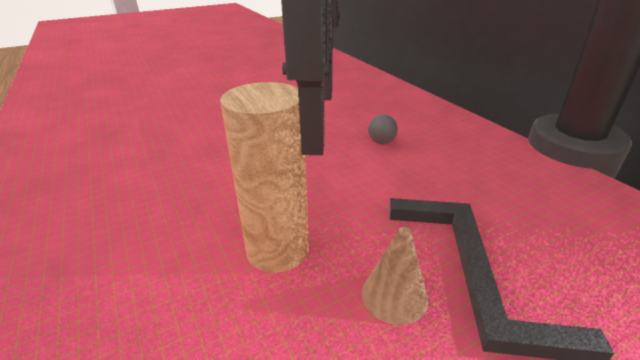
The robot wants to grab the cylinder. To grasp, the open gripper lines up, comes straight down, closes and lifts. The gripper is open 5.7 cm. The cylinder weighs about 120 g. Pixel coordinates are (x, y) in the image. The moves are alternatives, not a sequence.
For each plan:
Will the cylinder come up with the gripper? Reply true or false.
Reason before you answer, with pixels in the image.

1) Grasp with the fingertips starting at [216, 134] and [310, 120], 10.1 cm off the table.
Way in: clear.
The fingers overlap it by 1.9 cm from their tips.
Width at the pads: 4.6 cm
Once gripped, the pads press on it head-on.
Weight: about 120 g
Center of mass: [271, 183], 0.2 cm horizontally from the middle of where it's gripped
The pads can hold that.
Answer: true

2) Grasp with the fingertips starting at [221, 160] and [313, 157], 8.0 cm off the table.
Way in: clear.
The fingers overlap it by 4.0 cm from their tips.
Width at the pads: 4.6 cm
Once gripped, the pads press on it head-on.
Weight: about 120 g
Center of mass: [271, 183], 0.3 cm horizontally from the middle of where it's gripped
The pads can hold that.
Answer: true

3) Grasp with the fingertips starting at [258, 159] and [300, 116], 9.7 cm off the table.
Way in: clear.
The fingers overlap it by 2.2 cm from their tips.
Width at the pads: 4.4 cm
Once gripped, the pads press on it about 20° from head-on.
Weight: about 120 g
Center of mass: [271, 183], 1.1 cm horizontally from the middle of where it's gripped
The pads can hold that.
Answer: true
